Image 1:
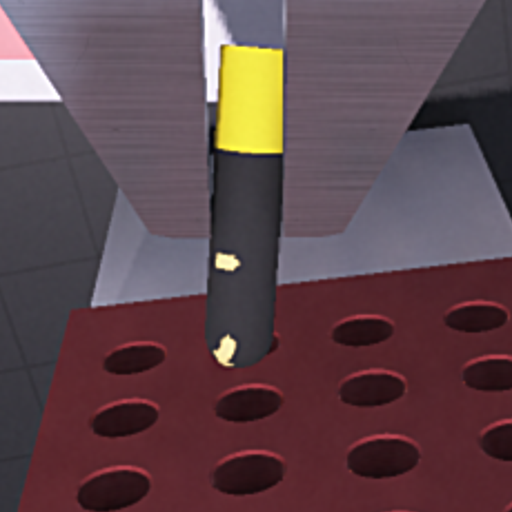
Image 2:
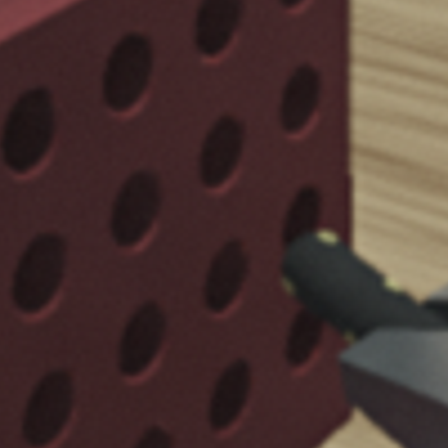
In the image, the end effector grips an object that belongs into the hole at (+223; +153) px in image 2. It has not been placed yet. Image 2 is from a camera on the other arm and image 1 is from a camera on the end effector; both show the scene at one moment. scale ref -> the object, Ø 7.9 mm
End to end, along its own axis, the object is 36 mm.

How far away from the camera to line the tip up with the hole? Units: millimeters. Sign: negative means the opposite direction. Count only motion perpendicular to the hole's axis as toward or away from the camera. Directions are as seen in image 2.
-5.1

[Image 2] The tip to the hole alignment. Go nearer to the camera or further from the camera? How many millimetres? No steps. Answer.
Nearer, 5.1 mm

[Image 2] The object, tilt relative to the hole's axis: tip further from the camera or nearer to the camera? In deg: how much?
Further, 2°

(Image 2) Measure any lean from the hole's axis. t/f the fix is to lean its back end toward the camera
false

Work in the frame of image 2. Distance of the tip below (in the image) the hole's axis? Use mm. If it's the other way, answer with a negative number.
7.9

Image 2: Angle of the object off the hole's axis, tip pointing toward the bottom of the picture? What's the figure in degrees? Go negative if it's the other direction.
-19

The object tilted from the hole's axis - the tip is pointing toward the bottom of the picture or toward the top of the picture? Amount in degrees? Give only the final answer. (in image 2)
Up, 19°
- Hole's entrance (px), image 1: [247, 471]
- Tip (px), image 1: [237, 366]
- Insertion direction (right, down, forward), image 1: [0.10, 0.84, 0.54]
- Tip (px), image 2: [292, 249]
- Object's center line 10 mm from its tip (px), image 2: [358, 301]
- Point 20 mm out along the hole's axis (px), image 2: [383, 197]
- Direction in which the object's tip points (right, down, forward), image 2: [-0.72, -0.51, 0.47]
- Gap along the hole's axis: 8.6 mm
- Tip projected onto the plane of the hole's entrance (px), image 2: [226, 230]
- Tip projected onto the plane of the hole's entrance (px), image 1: [247, 428]
